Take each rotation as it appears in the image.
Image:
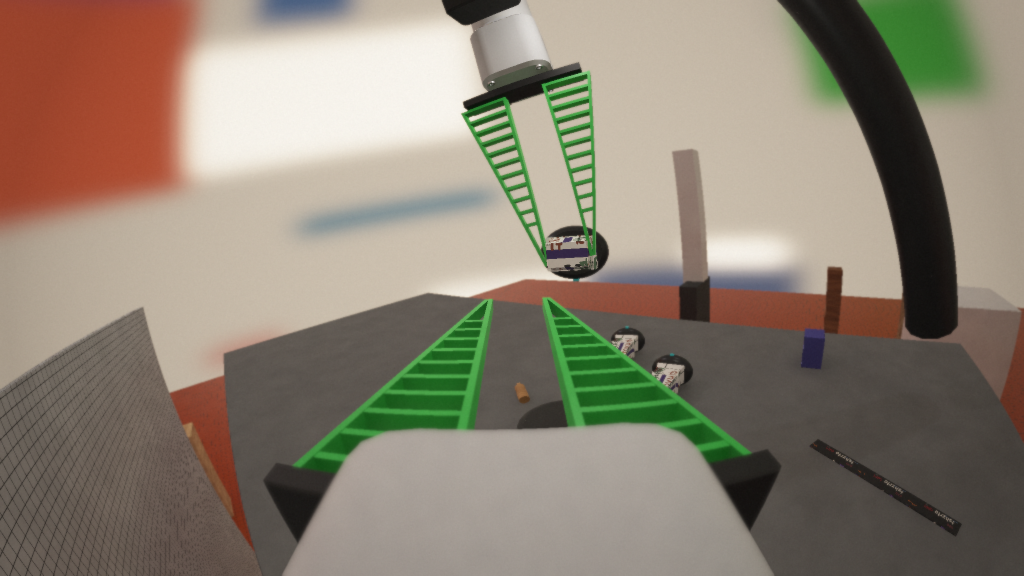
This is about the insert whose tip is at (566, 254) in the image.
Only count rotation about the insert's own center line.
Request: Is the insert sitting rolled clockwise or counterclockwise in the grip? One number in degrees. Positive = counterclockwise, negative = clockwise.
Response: -10
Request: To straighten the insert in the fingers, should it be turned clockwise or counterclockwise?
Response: counterclockwise
